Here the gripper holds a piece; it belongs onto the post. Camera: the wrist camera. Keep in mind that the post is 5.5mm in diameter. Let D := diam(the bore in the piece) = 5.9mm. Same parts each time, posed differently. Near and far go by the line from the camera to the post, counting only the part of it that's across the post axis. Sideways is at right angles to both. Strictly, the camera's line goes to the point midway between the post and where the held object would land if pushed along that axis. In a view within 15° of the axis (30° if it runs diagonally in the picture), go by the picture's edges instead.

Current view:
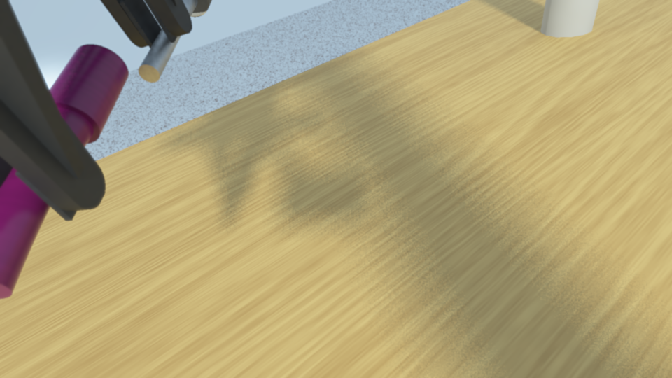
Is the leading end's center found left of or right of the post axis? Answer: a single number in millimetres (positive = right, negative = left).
-10
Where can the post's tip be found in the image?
x=149, y=73

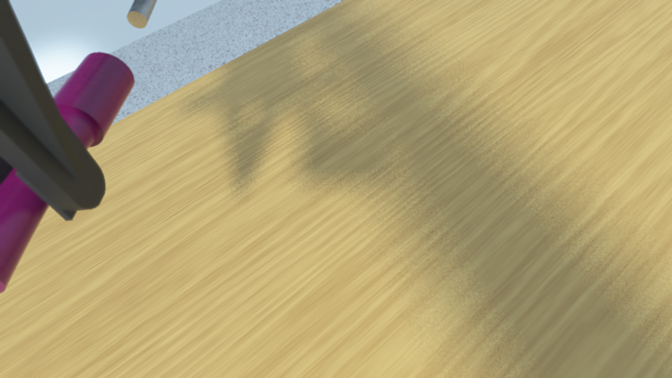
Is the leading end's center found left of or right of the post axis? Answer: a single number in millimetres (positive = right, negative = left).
-1
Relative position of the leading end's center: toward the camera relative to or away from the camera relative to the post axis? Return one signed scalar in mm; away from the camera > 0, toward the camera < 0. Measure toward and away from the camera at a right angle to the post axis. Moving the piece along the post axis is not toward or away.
3
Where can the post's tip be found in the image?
x=136, y=20

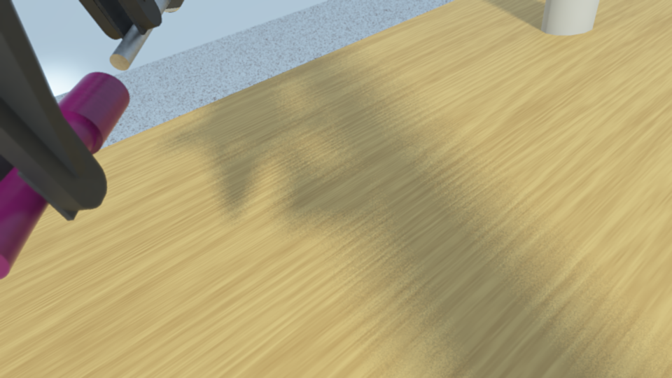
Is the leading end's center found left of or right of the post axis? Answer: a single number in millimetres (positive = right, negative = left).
1
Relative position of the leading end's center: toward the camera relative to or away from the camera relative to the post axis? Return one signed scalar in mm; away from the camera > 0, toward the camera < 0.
1
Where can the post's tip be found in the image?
x=119, y=62

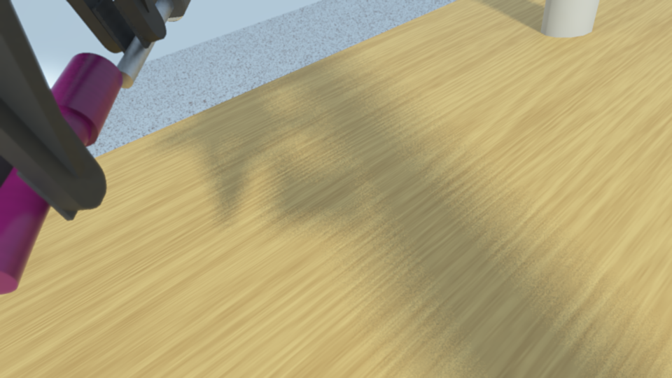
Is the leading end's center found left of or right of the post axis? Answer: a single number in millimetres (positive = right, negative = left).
-6
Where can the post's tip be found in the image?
x=122, y=79

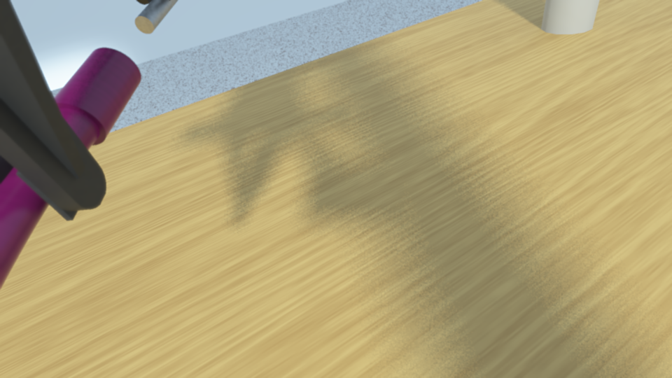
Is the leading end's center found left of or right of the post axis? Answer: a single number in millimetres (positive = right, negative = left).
2
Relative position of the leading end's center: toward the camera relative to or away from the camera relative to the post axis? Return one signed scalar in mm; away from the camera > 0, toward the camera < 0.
1
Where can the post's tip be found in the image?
x=144, y=25

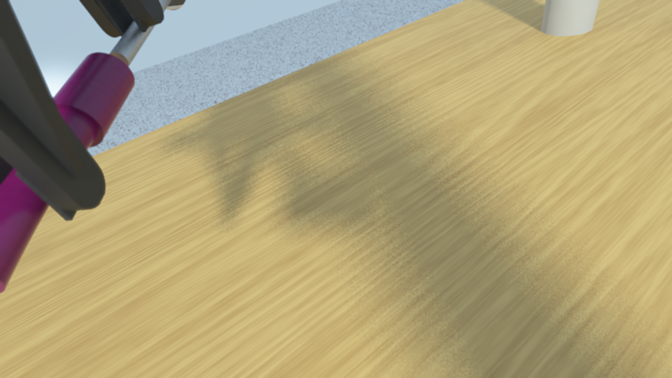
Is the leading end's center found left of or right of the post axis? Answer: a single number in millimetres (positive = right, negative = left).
0
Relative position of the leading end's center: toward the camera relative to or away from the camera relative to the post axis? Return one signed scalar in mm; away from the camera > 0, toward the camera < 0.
0
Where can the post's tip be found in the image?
x=118, y=61
